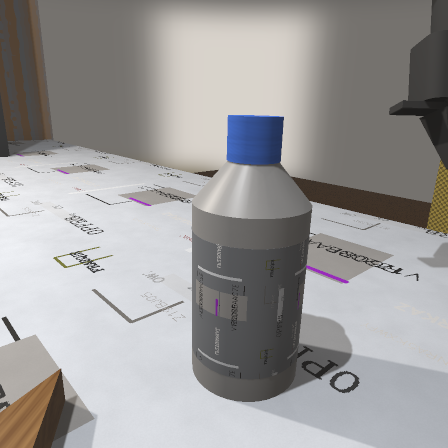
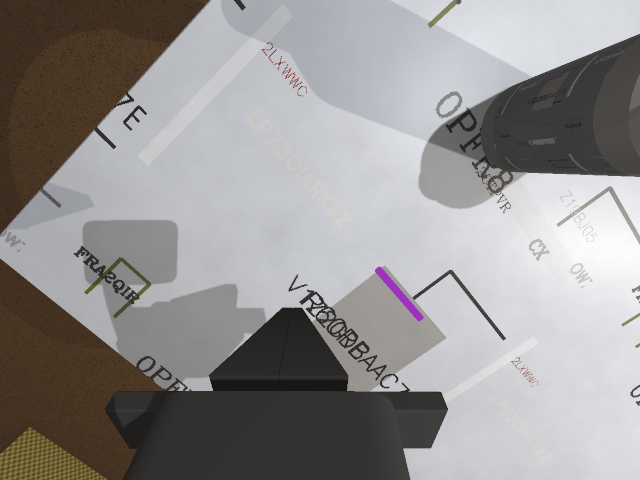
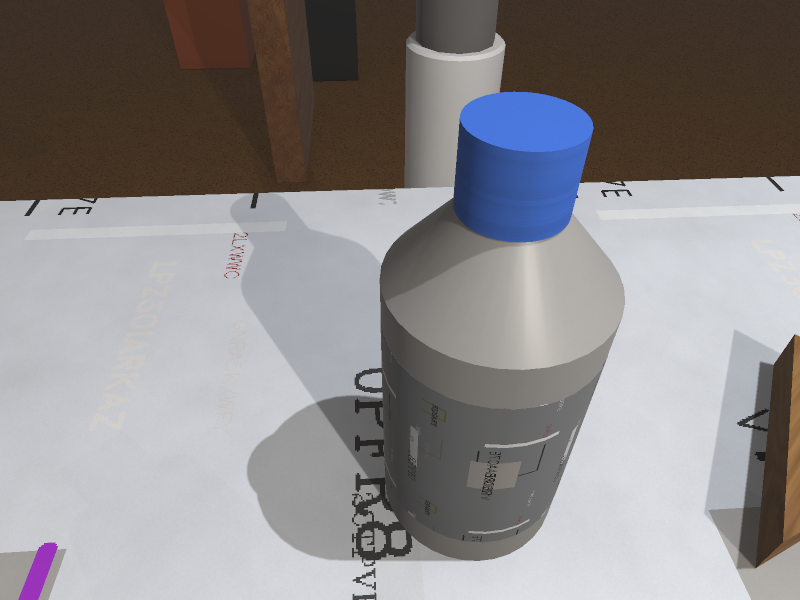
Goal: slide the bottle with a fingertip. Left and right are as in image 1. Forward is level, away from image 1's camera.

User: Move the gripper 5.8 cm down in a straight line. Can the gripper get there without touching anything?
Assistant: Yes.
